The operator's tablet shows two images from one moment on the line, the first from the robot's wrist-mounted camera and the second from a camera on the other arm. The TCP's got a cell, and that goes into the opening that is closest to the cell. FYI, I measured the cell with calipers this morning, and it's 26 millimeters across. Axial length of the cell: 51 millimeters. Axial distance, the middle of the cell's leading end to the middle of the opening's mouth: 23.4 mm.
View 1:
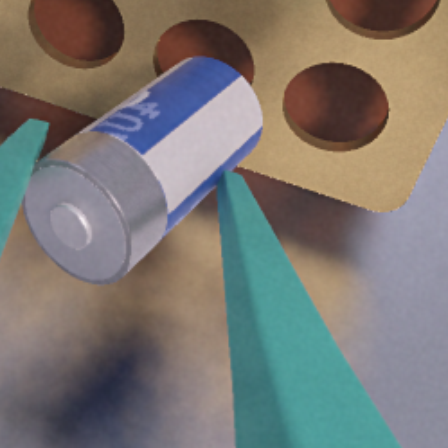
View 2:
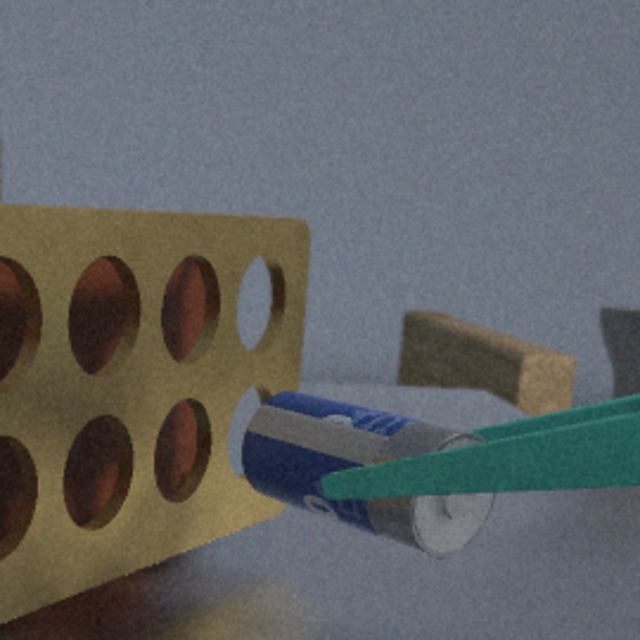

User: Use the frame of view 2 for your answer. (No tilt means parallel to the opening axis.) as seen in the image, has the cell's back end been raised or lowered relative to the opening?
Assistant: it's been lowered.
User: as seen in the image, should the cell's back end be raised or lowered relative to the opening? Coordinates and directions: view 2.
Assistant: it should be raised.
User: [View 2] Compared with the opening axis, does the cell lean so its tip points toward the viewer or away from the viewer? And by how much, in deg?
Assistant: 19 degrees away
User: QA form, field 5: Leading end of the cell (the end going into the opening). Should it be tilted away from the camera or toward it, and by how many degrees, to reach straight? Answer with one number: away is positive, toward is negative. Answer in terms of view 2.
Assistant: -19°
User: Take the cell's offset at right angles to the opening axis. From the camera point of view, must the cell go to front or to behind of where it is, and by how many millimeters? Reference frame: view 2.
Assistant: To front, 5.1 mm
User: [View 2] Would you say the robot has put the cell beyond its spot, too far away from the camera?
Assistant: Yes
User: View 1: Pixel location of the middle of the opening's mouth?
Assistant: (203, 65)
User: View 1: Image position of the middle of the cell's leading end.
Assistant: (212, 108)
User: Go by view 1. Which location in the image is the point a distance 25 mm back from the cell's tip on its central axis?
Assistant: (150, 159)
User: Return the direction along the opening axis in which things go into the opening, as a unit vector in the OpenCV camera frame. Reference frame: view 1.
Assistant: [0.24, -0.45, 0.86]
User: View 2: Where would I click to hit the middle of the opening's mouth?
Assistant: (183, 451)
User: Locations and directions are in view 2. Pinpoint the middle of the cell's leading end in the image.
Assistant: (282, 444)
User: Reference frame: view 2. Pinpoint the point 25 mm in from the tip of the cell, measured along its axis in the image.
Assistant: (361, 467)
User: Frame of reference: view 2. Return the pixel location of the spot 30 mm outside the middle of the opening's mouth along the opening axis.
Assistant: (293, 470)
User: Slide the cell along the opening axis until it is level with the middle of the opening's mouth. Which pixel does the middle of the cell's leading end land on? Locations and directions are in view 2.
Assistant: (198, 430)
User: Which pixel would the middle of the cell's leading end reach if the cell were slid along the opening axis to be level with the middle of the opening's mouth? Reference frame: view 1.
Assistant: (230, 59)
